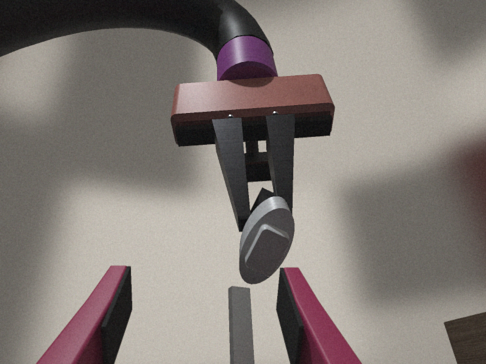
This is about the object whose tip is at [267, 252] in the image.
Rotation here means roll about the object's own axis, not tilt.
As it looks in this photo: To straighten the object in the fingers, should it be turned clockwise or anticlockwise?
anticlockwise

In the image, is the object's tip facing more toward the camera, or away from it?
toward

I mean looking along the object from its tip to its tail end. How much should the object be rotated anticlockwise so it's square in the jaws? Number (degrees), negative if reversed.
29.9
